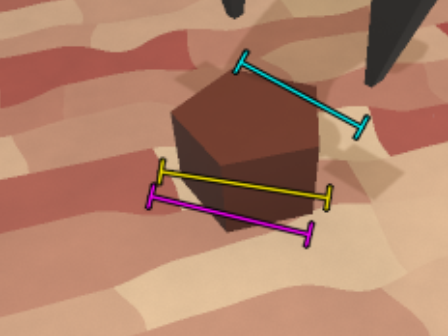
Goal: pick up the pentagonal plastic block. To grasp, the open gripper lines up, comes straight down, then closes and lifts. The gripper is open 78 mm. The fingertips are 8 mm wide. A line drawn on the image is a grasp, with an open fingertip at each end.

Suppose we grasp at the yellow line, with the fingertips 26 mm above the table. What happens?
It slips out as the fingers close.
